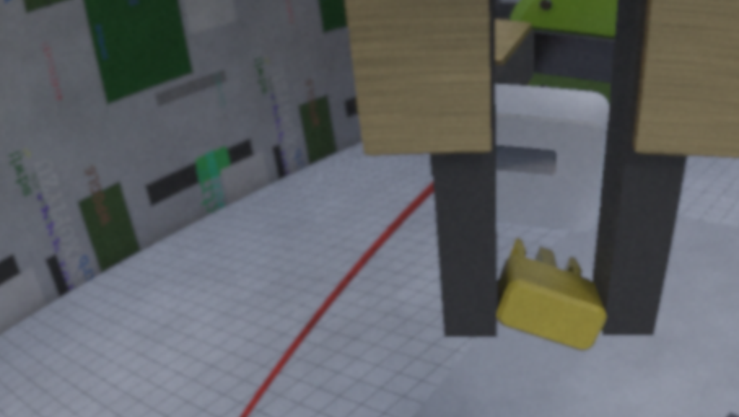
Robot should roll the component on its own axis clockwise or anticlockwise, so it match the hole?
anticlockwise
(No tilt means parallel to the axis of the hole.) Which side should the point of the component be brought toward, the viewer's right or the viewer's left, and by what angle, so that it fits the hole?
The viewer's right, 7°
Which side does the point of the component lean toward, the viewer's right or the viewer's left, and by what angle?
The viewer's left, 7°
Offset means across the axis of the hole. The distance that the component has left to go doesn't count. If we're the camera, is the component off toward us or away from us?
away from us
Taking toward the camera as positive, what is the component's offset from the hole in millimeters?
-8.9 mm
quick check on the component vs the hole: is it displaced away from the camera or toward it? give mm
away from the camera, 8.9 mm
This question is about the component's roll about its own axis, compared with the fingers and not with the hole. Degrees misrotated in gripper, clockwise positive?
+20°
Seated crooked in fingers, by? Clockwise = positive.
+20°
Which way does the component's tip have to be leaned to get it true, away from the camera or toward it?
Toward
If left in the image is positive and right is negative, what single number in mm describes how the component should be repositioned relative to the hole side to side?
+10.9 mm
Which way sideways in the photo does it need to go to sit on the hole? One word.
left
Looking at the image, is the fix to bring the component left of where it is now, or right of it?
The fix is to bring it left.
